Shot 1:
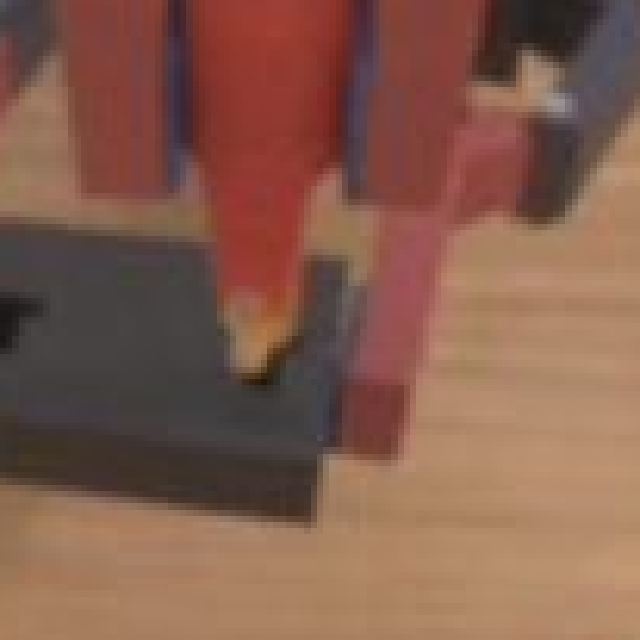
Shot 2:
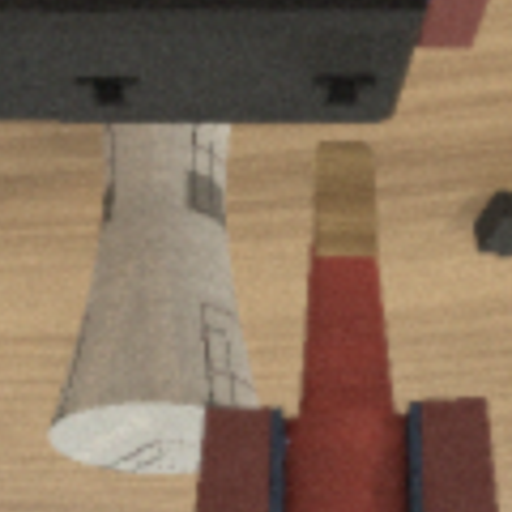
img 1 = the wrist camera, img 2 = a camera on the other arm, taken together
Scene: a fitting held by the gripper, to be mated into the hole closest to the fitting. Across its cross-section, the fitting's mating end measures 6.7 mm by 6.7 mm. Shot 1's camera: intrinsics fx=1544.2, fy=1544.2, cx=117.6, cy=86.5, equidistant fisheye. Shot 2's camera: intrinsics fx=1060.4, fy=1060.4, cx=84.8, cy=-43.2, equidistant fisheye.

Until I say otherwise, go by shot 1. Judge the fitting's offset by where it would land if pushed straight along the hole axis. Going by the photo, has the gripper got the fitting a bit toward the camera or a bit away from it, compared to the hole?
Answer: A bit toward the camera, 3.1 mm.

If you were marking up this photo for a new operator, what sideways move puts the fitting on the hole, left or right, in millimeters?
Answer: Right, 0.8 mm

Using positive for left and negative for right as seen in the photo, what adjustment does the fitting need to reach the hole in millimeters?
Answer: -0.8 mm
